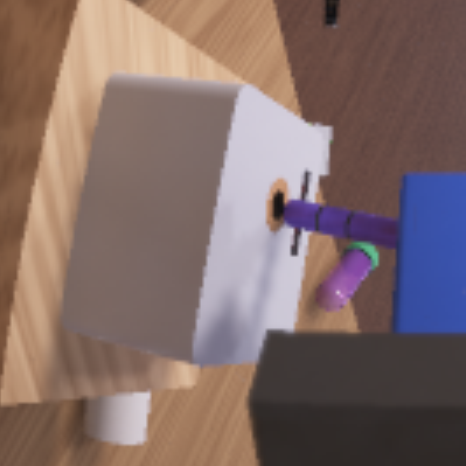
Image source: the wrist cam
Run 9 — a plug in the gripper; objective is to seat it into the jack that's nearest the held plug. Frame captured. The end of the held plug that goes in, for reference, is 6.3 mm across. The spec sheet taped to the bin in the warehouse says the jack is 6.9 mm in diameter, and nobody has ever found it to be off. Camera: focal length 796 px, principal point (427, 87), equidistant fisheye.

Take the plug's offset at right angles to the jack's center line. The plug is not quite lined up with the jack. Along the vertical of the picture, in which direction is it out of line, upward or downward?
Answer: Downward
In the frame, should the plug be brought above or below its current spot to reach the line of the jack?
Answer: Above
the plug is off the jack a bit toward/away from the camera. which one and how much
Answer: away, 3 mm
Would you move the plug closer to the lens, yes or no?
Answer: Yes
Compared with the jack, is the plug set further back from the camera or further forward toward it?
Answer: Further back
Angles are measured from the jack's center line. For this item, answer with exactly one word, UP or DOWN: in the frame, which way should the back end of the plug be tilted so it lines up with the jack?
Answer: UP
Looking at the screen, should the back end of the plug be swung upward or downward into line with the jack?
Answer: upward
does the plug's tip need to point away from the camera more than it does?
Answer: no
